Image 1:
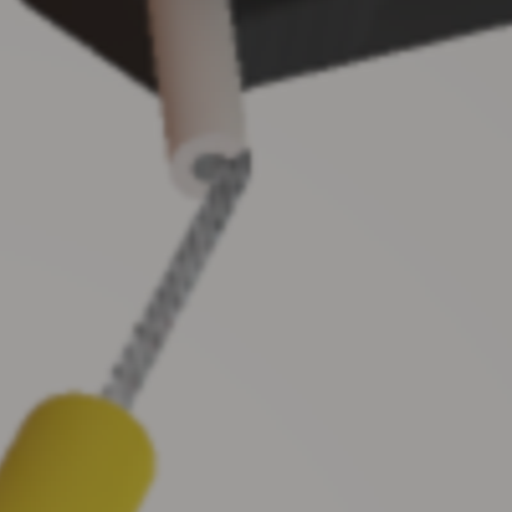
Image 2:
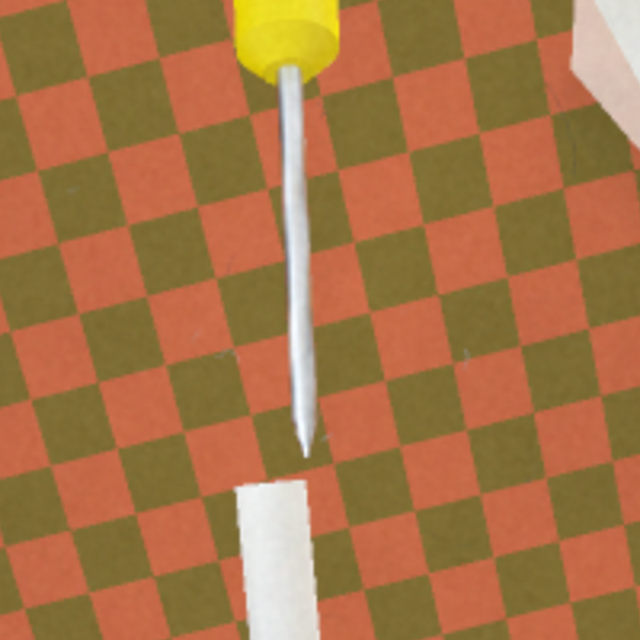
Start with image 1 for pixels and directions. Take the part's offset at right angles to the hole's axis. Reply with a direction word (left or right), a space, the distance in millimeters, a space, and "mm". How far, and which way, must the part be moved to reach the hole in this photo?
left 2.3 mm
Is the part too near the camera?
Yes
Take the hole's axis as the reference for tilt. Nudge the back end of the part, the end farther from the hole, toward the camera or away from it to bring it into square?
Away from it
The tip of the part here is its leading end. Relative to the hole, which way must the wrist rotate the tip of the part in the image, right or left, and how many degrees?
Left, 20 degrees
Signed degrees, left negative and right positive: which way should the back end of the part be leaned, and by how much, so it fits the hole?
+20°
